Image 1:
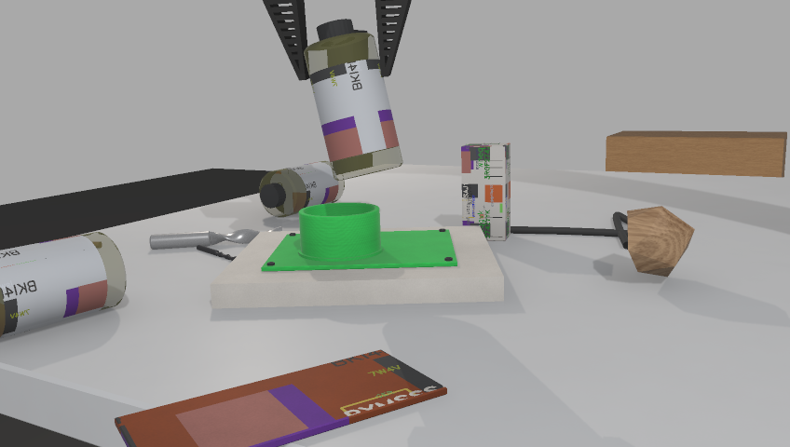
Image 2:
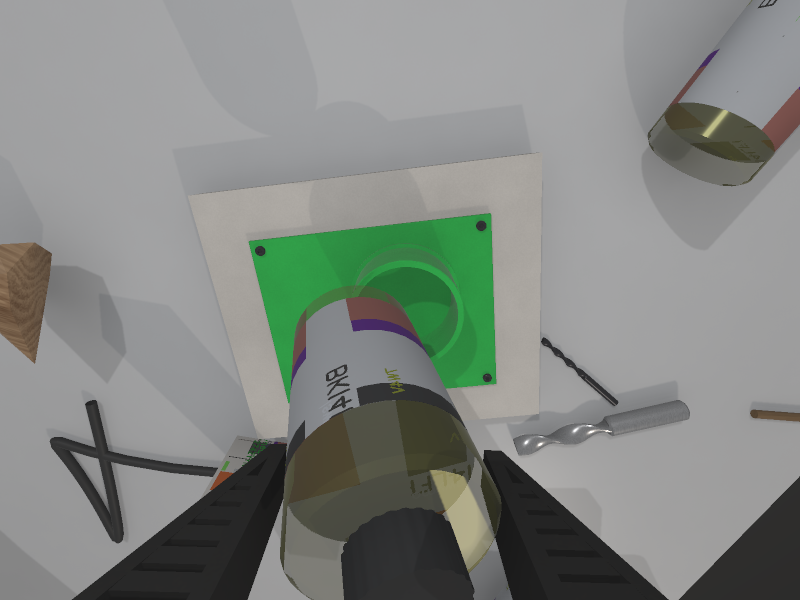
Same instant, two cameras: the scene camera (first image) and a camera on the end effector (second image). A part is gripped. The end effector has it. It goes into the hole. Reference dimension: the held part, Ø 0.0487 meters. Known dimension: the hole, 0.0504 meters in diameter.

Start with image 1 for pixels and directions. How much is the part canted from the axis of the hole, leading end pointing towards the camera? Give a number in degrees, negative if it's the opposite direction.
7
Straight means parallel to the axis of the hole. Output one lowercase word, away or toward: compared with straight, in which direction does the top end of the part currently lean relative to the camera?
away
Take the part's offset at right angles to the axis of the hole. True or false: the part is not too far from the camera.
True
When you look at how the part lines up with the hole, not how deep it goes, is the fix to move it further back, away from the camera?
Yes
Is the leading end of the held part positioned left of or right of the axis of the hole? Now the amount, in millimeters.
22 mm right
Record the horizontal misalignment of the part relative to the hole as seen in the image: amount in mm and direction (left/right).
22 mm right
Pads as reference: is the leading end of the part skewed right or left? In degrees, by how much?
12 degrees right
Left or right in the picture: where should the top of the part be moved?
Right
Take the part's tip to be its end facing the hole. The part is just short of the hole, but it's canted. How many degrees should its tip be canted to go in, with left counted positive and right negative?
+11°
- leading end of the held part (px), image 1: (369, 173)
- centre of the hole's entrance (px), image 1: (339, 209)
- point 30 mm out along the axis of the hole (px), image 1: (337, 166)
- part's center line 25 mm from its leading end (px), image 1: (360, 137)
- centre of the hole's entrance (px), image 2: (406, 317)
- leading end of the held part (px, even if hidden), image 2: (353, 337)
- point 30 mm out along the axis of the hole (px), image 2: (407, 345)
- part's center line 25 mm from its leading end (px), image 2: (361, 370)
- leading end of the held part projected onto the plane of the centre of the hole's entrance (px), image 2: (359, 314)
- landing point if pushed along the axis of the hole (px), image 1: (370, 209)
